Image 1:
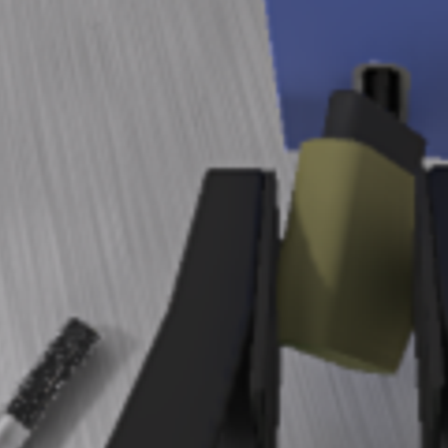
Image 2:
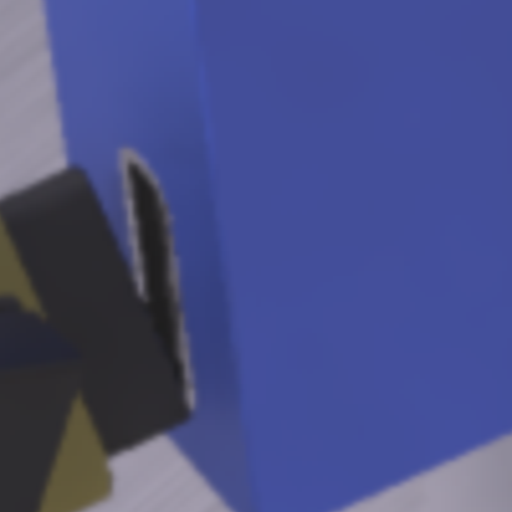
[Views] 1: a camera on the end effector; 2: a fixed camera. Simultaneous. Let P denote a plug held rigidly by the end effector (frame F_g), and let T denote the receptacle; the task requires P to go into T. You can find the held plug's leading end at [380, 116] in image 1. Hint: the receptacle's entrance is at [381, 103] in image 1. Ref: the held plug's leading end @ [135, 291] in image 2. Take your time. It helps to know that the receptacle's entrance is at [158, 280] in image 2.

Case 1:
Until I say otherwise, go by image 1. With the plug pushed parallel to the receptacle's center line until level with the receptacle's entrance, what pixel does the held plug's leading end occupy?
[381, 103]
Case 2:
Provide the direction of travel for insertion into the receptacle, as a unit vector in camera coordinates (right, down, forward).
[0.09, -0.83, 0.55]
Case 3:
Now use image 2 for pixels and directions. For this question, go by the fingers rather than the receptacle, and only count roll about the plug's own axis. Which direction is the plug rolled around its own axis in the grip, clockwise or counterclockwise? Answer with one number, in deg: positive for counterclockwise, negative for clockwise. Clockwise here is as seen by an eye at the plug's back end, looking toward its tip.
31.0
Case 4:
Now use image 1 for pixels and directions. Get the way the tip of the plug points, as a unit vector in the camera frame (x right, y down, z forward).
[0.18, -0.89, 0.41]
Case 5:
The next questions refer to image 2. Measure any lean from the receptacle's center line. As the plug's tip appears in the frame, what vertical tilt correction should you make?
Tip tilted down
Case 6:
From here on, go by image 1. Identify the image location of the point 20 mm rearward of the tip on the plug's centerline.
[353, 275]
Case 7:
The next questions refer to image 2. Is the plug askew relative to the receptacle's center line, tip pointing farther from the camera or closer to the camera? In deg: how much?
9.7 degrees closer
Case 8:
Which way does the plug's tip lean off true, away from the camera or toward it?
Toward
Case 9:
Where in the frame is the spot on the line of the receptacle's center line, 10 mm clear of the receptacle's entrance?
[22, 339]
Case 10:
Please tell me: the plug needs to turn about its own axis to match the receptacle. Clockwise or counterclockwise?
Clockwise
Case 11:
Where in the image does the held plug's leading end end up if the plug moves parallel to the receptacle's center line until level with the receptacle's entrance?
[158, 281]
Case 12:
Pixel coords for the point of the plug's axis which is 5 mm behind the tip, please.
[66, 324]
